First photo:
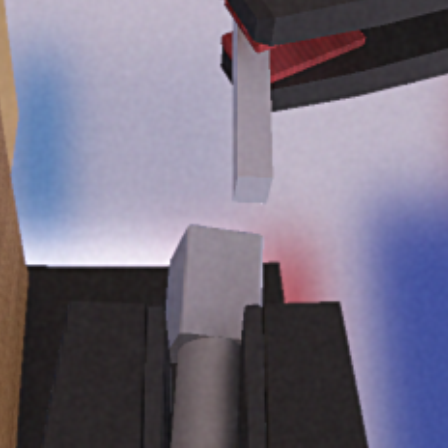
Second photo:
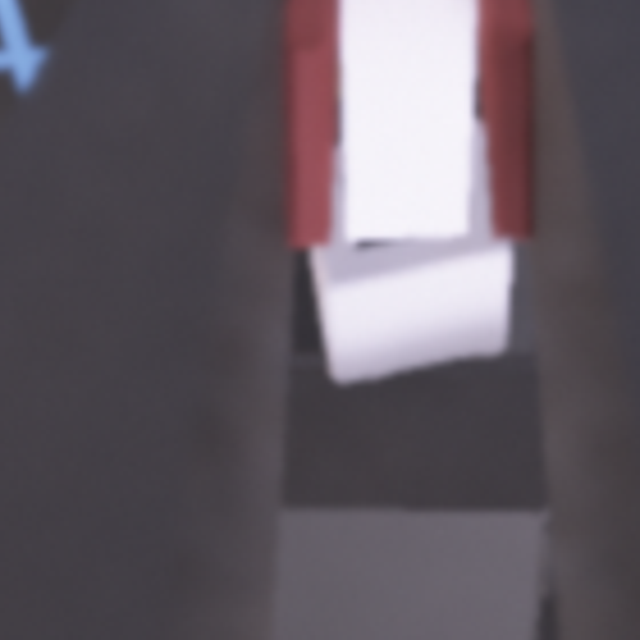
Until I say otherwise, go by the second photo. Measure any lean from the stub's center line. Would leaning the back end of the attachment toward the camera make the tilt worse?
No
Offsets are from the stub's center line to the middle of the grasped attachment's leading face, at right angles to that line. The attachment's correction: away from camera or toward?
Toward the camera.
